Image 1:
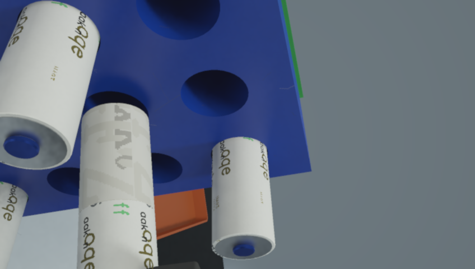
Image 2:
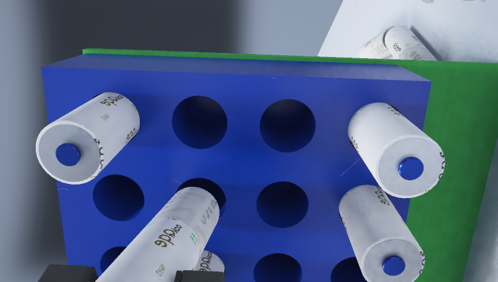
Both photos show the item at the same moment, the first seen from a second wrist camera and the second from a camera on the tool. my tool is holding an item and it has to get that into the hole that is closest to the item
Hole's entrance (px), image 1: (115, 113)
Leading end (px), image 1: (115, 121)
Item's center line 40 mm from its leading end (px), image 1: (118, 260)
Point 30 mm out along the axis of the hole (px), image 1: (99, 204)
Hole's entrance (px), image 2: (200, 201)
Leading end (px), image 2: (194, 210)
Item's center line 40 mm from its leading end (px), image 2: (155, 267)
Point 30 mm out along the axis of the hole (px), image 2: (185, 248)
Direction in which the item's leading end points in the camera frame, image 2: [0.12, -0.20, 0.97]
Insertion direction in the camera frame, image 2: [0.03, -0.33, 0.94]
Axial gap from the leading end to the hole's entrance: 4 mm
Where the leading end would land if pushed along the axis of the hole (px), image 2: (196, 204)
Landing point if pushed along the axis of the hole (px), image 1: (117, 109)
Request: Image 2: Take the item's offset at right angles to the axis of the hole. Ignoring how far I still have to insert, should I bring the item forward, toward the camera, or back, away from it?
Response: I should bring it forward.
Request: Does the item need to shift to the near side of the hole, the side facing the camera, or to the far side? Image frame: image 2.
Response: near
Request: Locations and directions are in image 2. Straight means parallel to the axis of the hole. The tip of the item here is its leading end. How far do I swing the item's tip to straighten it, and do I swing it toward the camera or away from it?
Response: 5°, toward the camera
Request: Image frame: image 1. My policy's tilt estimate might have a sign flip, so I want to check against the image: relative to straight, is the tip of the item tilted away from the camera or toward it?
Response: The tip is tilted toward the camera.
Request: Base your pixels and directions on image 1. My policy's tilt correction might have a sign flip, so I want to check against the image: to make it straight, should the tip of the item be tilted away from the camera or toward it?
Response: The tip should be tilted away from the camera.
